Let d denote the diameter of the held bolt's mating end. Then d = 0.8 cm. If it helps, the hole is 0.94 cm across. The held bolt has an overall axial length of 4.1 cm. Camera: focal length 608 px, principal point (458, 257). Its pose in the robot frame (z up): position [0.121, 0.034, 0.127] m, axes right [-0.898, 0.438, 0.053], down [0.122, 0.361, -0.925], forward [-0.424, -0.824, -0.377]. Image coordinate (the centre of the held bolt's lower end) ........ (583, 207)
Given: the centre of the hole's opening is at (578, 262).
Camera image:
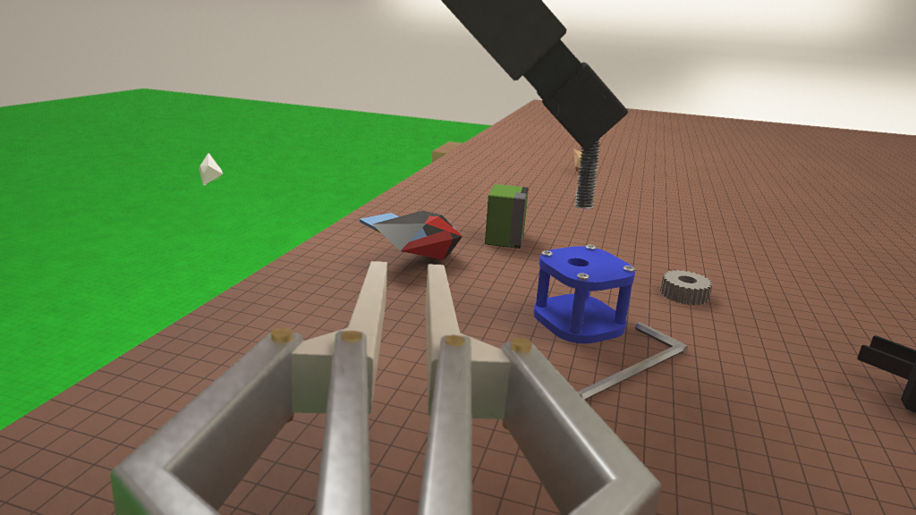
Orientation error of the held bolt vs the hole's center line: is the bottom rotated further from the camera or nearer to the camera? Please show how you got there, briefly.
If it were straight, the held bolt would be seen about 74° from end-on
It's seen about 80° from end-on
Its tail end leans 80 - 74 = 6° further from the camera, so its bottom points nearer to the camera
Final answer: Nearer
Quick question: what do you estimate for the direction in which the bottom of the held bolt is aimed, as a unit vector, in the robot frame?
[0.05, 0.10, -0.99]
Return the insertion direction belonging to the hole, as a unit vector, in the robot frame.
[0.00, 0.00, -1.00]
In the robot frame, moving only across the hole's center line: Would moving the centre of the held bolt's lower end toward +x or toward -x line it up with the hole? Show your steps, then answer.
Move to the right ≈ 0.9 mm, along [-0.78, 0.63, 0.00]
Move further from the camera ≈ 0.5 mm, along [-0.63, -0.78, 0.00]
x: 0.9 × -0.78 + 0.5 × -0.63 = -1.0 mm
Final answer: -x
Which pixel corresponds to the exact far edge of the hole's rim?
(578, 258)
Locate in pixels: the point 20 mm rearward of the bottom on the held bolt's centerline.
(589, 158)
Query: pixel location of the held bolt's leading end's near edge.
(583, 208)
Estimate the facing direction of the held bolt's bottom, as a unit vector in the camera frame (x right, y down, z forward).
[-0.05, 0.96, 0.27]
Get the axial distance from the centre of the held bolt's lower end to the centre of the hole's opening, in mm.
25.1 mm
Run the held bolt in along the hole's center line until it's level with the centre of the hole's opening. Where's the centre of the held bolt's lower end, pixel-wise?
(576, 262)
